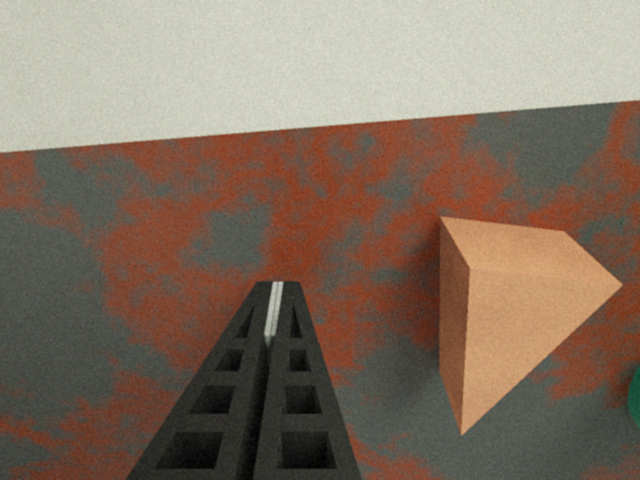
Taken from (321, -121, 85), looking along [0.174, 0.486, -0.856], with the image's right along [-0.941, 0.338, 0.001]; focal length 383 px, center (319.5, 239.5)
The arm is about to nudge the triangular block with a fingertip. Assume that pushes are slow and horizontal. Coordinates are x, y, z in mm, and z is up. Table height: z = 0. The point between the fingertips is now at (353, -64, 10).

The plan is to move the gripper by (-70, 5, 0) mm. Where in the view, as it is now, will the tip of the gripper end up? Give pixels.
(572, 241)

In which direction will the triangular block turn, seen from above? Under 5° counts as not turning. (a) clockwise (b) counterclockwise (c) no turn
a

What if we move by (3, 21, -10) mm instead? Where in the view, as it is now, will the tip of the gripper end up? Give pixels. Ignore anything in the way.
(300, 335)
